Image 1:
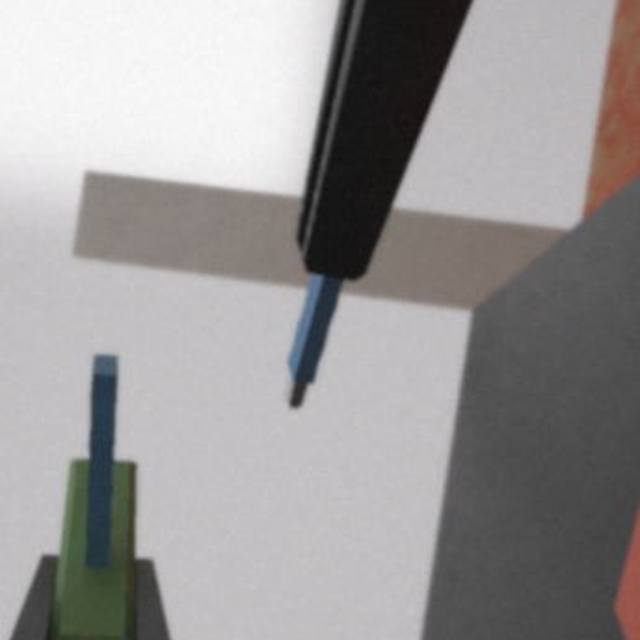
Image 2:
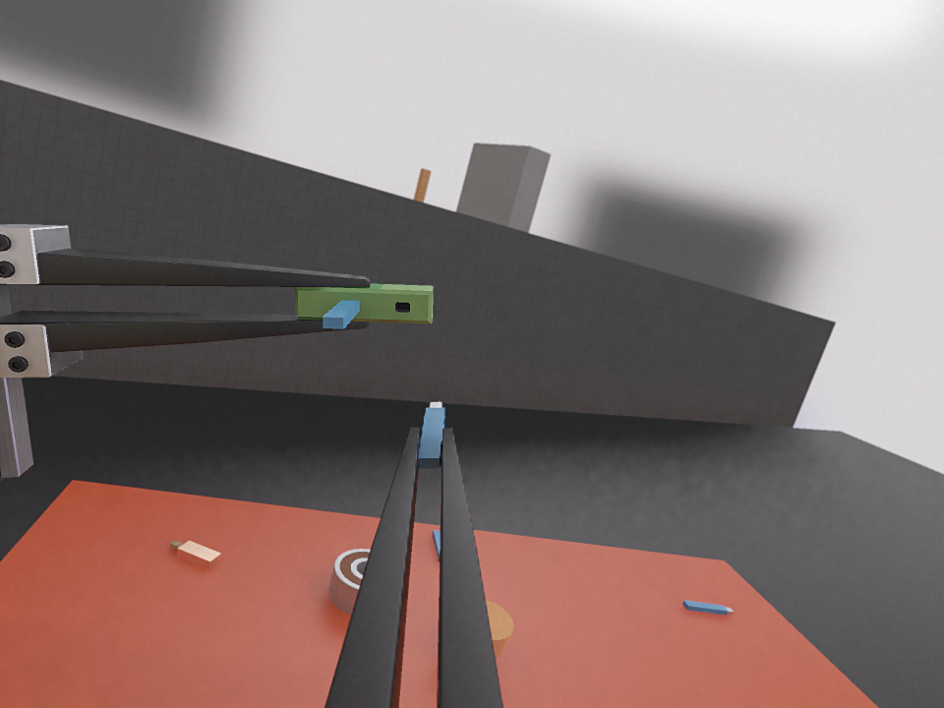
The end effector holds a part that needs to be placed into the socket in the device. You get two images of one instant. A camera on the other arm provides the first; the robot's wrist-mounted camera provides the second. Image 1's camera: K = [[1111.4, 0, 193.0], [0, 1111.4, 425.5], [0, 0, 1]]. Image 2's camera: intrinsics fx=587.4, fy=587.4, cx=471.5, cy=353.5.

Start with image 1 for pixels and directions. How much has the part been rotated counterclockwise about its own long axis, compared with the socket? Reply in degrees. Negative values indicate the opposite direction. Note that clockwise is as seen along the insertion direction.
4
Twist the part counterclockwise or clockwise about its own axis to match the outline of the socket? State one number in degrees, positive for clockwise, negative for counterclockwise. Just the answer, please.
4
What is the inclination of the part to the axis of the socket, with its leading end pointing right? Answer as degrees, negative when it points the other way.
-7
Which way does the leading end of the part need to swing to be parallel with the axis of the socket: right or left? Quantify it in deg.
7° right
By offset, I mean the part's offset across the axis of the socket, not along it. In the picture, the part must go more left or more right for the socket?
More left
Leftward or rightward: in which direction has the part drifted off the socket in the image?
Rightward
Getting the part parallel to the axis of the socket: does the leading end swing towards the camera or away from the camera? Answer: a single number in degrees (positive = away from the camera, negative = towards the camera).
-1
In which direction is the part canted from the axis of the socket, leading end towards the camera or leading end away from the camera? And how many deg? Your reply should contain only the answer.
1° away
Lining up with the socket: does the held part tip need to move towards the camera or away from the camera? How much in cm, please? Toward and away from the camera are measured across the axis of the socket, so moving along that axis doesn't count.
1.6 cm towards
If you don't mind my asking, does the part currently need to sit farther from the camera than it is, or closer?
closer
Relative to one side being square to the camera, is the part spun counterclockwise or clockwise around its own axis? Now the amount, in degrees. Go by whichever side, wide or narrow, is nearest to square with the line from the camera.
Hard to tell from this view: probably between 2° counterclockwise and 32° counterclockwise. I'd look again from closer, or from another side.
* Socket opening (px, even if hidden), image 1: [102, 488]
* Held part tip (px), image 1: [291, 403]
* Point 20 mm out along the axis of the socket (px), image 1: [106, 384]
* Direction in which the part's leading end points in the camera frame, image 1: [-0.19, 0.83, 0.53]
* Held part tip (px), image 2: [436, 404]
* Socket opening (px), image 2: [402, 307]
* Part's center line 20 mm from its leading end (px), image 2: [433, 431]
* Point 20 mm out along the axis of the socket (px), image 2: [398, 317]
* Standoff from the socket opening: 1.1 cm
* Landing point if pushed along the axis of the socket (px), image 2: [436, 395]
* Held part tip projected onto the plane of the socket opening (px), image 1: [284, 455]
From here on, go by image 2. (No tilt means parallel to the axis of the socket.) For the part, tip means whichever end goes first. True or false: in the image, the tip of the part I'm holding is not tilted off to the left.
True
